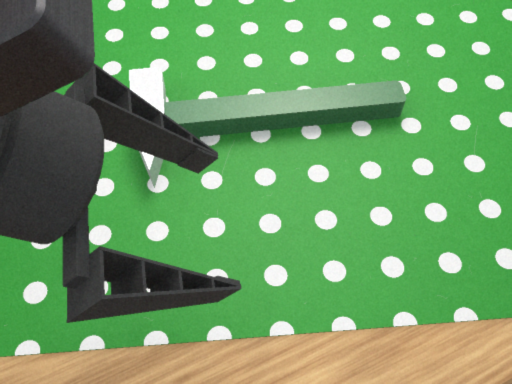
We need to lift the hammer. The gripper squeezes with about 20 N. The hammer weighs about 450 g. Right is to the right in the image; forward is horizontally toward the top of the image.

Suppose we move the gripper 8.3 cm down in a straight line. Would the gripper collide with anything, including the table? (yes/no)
no
